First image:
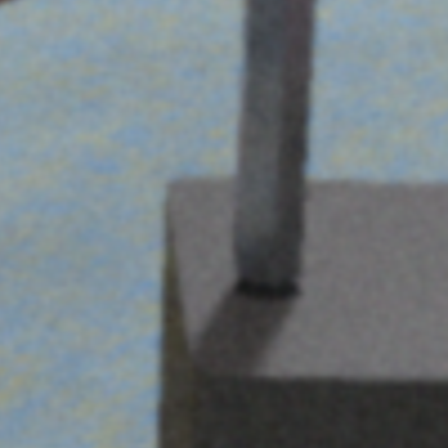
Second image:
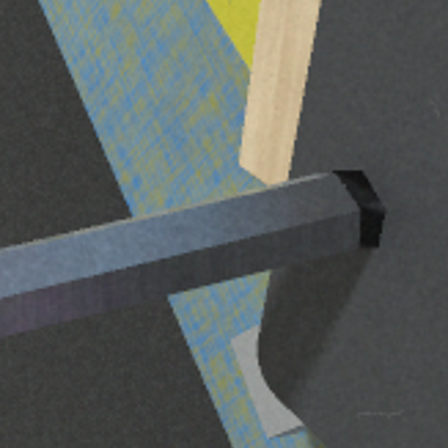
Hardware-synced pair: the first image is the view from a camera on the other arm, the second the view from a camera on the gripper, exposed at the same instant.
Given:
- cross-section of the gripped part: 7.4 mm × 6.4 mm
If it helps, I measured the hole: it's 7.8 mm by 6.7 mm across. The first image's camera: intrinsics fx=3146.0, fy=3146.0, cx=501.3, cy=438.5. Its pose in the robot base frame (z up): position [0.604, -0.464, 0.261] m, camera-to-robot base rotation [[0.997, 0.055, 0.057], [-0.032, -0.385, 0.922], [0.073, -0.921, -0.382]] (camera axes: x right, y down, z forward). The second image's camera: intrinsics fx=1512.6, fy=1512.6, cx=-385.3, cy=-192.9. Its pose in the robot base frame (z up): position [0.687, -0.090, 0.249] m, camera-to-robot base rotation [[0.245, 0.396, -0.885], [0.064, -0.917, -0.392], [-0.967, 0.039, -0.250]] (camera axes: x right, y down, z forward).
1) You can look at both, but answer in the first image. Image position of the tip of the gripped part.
[266, 272]

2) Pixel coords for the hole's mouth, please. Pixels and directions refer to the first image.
[267, 288]

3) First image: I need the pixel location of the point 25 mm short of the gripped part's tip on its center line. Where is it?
[278, 37]

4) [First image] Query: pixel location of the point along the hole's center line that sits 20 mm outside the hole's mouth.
[276, 93]

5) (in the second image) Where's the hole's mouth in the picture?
[354, 209]

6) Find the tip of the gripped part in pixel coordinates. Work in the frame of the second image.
[338, 209]

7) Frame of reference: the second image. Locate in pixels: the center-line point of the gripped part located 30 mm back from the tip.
[30, 285]

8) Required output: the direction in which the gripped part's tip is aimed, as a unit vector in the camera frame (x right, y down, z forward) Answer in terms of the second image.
[0.97, -0.16, 0.20]

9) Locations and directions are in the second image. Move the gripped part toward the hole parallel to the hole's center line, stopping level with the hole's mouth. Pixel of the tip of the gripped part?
[354, 207]

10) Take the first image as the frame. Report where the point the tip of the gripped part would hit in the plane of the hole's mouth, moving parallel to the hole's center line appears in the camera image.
[266, 288]

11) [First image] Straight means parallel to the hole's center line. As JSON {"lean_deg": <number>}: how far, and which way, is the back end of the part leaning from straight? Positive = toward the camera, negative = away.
{"lean_deg": 7}

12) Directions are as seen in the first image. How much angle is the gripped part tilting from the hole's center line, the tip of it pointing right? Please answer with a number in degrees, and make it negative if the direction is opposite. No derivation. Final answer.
0

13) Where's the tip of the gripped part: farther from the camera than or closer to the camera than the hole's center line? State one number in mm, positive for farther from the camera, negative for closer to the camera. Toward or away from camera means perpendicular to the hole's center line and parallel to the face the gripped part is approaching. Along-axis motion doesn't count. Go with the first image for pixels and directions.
0.1
